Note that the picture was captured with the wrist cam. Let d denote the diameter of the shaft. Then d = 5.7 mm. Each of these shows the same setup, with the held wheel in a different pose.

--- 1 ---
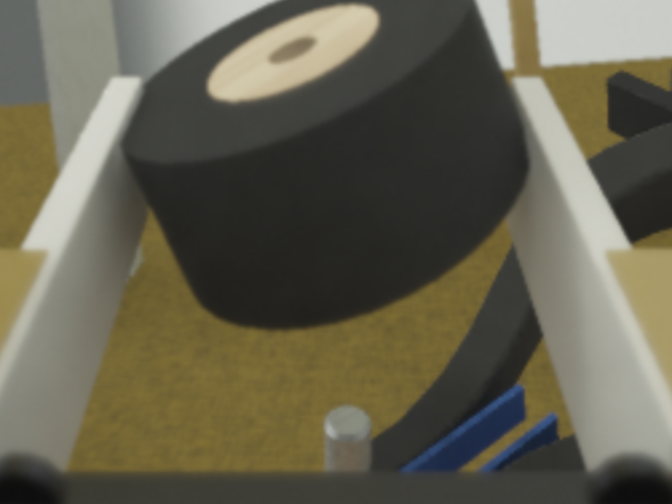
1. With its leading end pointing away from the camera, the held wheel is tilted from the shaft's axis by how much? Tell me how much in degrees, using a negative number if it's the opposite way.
-0.4
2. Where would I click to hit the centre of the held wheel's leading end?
(358, 200)
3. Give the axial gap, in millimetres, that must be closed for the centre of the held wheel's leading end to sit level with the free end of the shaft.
29.8 mm

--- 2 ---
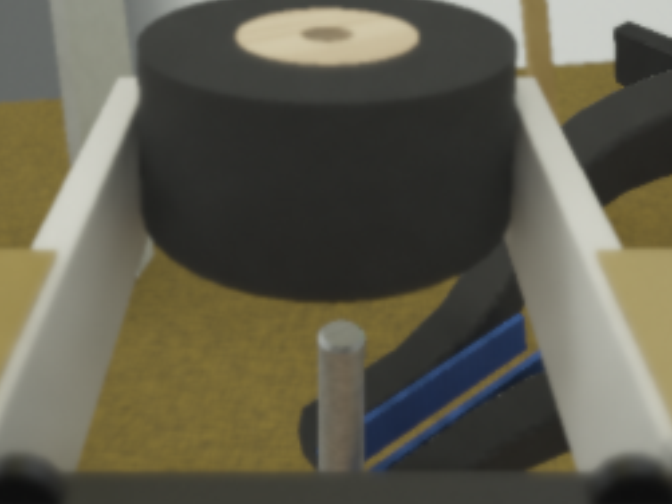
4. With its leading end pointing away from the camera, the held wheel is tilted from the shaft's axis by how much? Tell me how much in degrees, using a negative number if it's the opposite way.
-5.0
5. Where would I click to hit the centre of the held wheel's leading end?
(326, 201)
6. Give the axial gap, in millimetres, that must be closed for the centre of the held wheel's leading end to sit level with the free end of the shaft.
17.9 mm

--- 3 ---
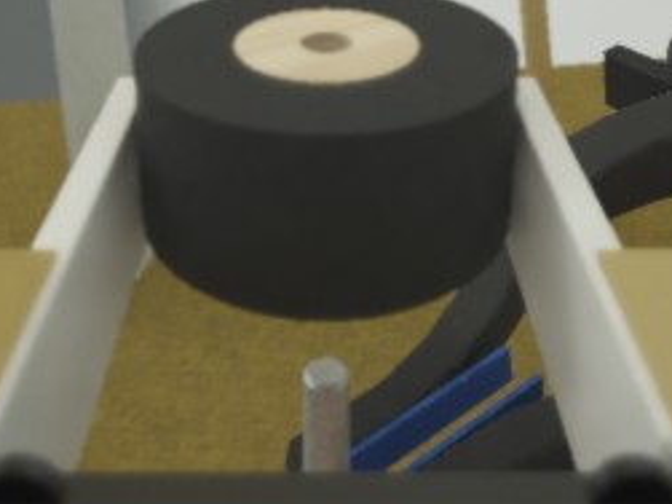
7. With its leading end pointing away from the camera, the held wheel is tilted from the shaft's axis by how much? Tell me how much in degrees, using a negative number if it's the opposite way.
0.0
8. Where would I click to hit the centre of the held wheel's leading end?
(326, 203)
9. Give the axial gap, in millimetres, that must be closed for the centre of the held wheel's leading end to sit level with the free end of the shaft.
22.9 mm

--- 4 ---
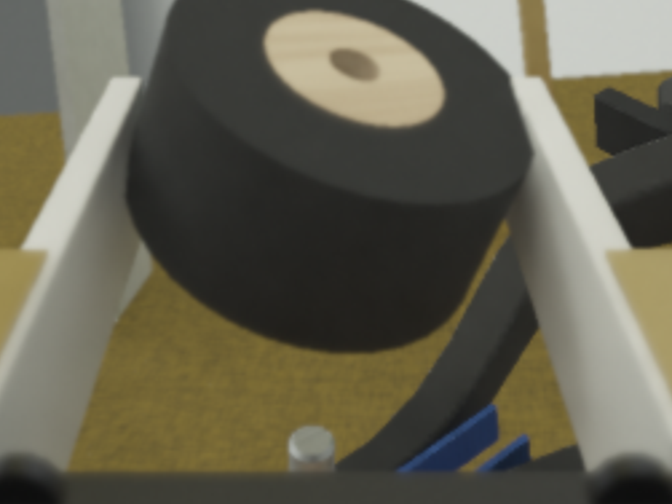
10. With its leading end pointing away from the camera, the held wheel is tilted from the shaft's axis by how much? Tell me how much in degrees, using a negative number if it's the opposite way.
+9.5
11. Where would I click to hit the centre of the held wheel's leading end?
(301, 204)
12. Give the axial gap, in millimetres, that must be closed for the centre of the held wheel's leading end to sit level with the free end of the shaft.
31.1 mm

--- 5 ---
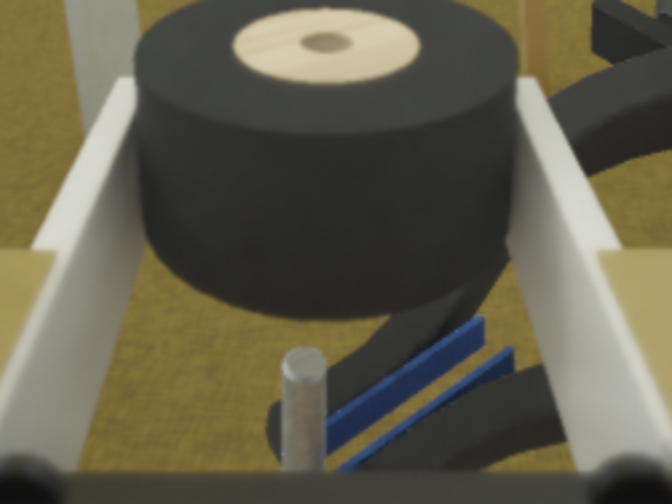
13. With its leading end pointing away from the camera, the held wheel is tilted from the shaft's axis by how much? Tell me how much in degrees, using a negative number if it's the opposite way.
-8.2
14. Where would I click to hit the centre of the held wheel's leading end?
(326, 203)
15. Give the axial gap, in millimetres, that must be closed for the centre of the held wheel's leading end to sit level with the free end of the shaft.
24.9 mm

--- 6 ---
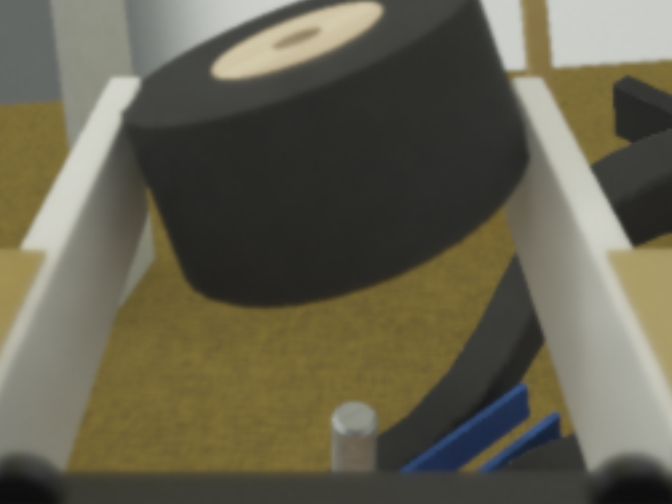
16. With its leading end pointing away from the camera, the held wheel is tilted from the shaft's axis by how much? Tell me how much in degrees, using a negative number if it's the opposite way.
-7.0
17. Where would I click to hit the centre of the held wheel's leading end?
(356, 198)
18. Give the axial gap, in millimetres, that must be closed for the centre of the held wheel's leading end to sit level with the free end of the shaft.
32.7 mm

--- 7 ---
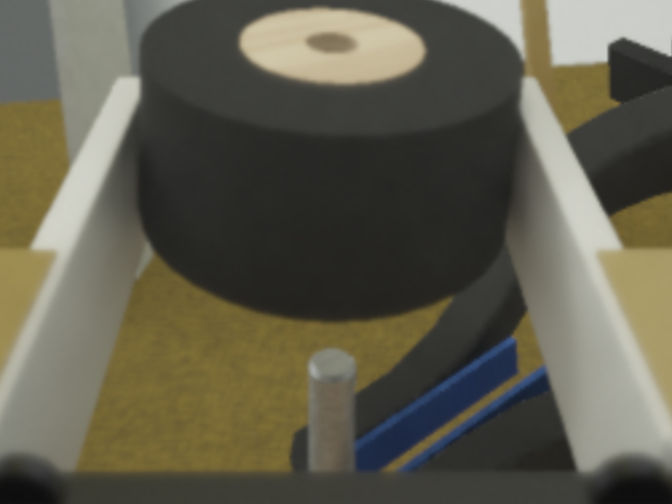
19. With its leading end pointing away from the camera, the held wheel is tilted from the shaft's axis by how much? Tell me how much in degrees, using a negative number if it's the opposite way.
+0.1
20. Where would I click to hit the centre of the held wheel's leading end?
(323, 203)
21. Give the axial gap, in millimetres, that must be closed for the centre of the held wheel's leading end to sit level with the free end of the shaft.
21.0 mm

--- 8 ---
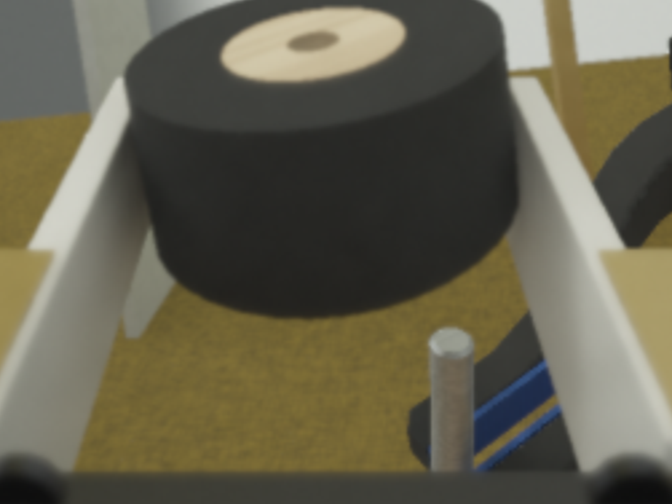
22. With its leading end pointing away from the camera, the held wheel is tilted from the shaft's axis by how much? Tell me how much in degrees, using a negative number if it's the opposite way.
-0.5
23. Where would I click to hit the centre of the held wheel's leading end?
(336, 202)
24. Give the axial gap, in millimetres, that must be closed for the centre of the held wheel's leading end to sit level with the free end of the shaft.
25.3 mm
